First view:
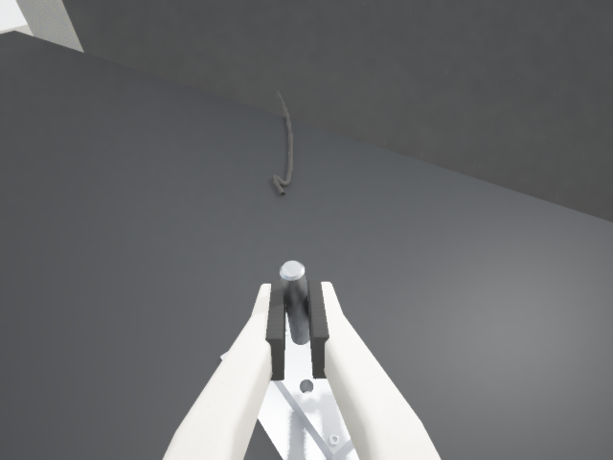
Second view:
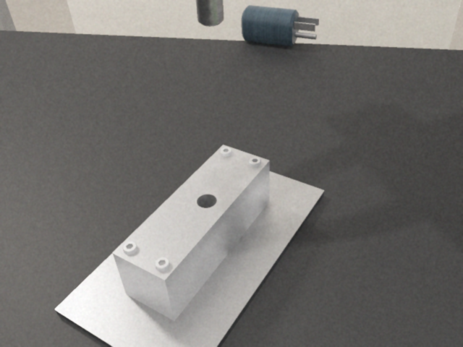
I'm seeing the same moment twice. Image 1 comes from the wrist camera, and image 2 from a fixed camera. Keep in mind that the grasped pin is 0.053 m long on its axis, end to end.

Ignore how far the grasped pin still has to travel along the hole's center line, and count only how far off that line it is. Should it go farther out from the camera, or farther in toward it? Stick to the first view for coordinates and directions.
Farther out from the camera, 8.8 mm.

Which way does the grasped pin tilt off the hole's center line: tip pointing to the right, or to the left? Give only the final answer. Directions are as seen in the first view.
right

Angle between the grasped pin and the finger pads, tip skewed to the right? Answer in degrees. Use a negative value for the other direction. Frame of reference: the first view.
4

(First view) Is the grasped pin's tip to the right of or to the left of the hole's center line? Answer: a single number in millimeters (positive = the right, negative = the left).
-3.2

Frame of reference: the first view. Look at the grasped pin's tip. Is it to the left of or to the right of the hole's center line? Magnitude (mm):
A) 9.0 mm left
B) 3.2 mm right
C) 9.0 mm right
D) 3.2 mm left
D
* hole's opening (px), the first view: (306, 386)
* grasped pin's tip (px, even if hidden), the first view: (301, 336)
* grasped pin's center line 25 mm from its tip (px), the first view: (297, 308)
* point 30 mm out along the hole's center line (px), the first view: (306, 368)
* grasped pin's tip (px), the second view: (211, 21)
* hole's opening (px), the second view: (206, 200)
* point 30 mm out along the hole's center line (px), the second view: (200, 151)
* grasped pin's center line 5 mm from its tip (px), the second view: (210, 8)
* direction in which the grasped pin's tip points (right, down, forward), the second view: [0.04, 0.73, 0.68]
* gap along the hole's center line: 88.2 mm
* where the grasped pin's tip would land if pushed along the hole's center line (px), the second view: (226, 200)
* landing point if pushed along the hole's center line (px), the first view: (301, 400)

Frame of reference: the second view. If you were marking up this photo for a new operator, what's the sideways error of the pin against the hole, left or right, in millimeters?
Right, 9.3 mm
